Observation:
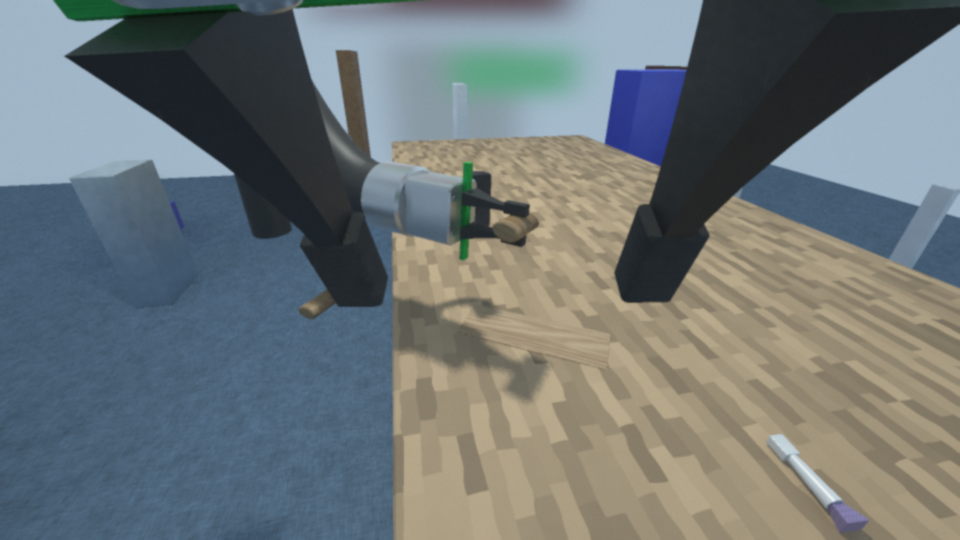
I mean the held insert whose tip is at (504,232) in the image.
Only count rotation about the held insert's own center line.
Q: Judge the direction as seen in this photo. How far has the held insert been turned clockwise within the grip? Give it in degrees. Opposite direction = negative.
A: 13
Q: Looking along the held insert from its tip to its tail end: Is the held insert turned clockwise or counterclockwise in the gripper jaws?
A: clockwise
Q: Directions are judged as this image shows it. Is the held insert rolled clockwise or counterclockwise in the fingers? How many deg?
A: 13 degrees clockwise
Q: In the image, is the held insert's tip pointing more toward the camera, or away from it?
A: toward
